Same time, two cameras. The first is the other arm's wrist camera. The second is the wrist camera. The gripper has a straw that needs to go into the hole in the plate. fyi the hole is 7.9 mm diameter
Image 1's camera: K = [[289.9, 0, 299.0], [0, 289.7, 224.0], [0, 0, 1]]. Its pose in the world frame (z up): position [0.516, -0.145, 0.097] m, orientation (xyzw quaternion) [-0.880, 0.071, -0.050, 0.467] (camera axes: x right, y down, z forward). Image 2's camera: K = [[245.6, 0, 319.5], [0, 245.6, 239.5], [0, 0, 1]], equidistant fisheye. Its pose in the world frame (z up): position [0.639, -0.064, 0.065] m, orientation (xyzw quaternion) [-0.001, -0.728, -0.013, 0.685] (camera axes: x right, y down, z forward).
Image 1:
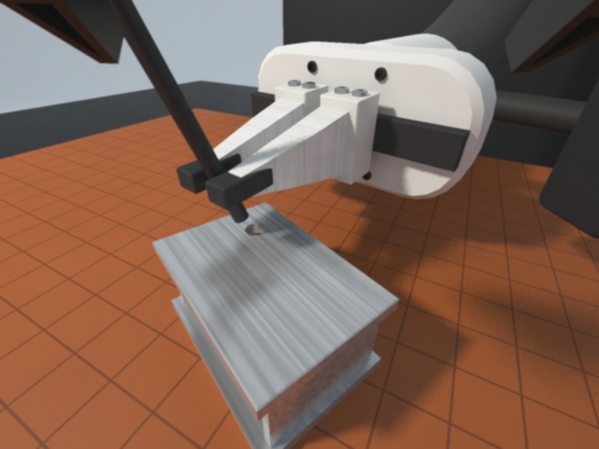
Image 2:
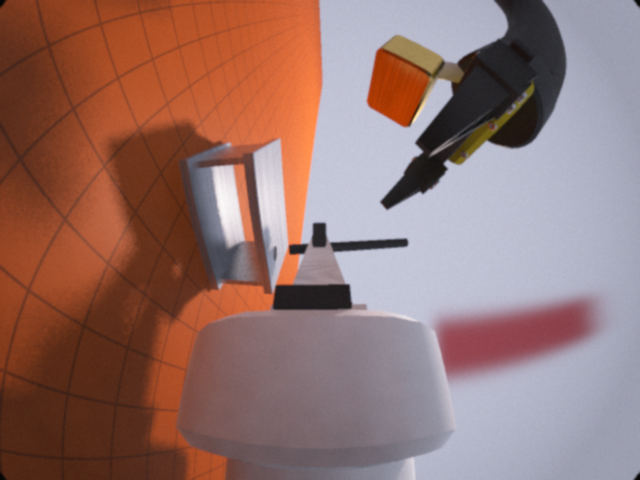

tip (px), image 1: (241, 217)
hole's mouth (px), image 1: (255, 229)
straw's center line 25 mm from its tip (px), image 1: (206, 156)
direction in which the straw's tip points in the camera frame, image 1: [0.30, 0.72, 0.63]
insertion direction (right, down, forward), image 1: [-0.02, 0.83, 0.56]
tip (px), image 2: (289, 249)
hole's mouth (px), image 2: (275, 253)
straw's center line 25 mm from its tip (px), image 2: (334, 247)
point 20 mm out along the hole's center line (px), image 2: (313, 254)
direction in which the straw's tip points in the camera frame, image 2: [-0.96, 0.05, -0.27]
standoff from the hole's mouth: 7 mm
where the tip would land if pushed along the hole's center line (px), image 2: (277, 249)
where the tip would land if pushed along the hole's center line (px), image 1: (243, 233)

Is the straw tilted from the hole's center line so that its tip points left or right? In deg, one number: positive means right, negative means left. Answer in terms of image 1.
19

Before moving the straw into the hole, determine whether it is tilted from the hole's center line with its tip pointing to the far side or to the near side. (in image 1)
far side

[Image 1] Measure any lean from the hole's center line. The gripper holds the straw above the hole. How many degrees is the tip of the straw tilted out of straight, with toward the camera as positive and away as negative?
-3°

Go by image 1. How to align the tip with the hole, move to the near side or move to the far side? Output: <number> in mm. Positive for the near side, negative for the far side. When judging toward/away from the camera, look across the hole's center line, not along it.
-2

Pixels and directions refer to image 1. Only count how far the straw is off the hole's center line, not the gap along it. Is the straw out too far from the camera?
No

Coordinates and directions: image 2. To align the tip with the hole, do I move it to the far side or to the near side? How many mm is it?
4 mm to the near side

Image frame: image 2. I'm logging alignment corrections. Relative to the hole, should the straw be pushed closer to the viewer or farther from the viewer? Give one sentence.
It should be pushed closer to the viewer.
